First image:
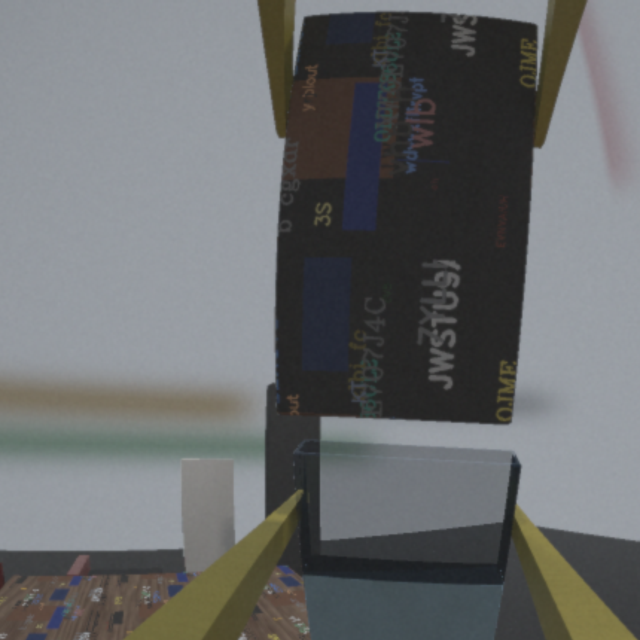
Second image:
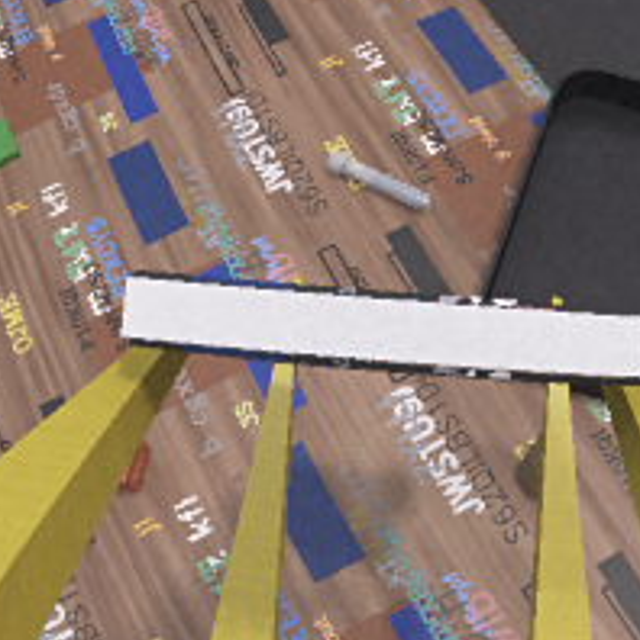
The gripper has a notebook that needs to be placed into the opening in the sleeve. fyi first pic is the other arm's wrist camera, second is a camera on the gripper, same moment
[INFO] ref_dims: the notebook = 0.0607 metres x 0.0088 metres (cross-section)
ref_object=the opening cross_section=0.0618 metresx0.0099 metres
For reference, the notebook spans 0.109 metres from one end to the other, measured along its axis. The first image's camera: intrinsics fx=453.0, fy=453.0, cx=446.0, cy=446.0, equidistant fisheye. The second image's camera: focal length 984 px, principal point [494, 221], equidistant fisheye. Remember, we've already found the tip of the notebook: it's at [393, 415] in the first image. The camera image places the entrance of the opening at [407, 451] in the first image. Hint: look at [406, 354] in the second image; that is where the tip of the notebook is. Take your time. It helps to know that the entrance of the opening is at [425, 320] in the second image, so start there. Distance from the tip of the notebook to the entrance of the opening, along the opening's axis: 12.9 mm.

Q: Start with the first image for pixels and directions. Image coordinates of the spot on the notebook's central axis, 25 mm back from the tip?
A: [397, 318]
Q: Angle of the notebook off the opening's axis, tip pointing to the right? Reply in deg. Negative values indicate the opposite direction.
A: 0
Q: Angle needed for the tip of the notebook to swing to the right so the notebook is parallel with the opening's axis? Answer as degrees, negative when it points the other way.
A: 0
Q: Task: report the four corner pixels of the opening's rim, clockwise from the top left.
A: [306, 440], [511, 451], [517, 463], [297, 451]
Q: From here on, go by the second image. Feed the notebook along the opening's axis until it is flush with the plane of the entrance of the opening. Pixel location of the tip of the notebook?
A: [406, 355]
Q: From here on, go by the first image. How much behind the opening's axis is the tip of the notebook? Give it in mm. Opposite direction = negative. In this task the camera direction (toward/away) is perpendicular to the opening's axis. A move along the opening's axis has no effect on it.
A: -8
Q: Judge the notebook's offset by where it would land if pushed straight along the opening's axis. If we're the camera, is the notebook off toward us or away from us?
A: toward us
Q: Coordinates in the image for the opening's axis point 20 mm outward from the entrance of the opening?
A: [410, 382]
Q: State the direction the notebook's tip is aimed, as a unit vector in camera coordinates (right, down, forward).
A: [-0.06, 0.94, 0.33]
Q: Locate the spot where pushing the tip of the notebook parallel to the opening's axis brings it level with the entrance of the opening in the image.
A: [391, 461]
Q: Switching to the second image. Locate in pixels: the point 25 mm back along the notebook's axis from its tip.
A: [403, 350]
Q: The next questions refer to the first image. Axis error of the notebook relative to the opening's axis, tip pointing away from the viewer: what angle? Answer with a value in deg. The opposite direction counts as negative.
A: 0
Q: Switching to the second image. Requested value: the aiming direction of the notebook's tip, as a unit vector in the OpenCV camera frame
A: [-0.07, 0.16, 0.98]
